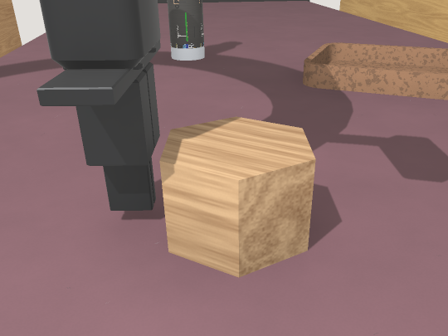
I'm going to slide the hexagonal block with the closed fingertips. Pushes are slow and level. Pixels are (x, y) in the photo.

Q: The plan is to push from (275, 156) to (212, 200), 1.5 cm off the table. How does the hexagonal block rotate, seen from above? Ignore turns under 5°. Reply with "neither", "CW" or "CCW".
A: CCW
